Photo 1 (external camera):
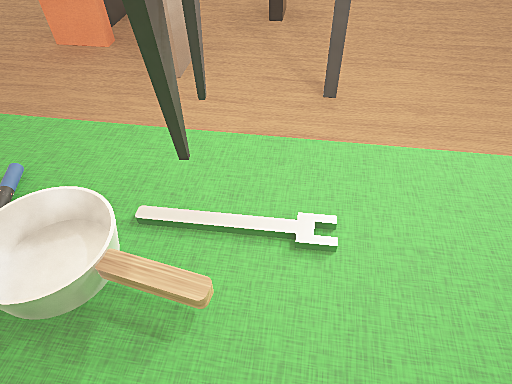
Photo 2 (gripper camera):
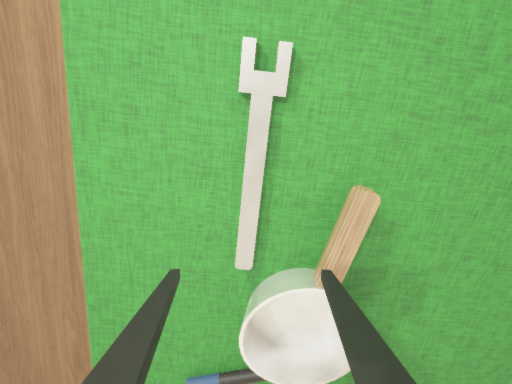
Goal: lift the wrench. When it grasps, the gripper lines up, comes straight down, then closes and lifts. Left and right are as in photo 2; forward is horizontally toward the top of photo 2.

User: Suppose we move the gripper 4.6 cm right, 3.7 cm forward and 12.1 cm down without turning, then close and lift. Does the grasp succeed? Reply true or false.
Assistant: false

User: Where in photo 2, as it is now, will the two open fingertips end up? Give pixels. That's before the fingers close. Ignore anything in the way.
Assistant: [258, 154] and [347, 155]

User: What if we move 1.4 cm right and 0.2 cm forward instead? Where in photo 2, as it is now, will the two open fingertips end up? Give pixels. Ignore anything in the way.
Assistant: [205, 270] and [346, 270]

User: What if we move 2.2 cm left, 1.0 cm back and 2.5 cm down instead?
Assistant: [156, 262] and [278, 263]
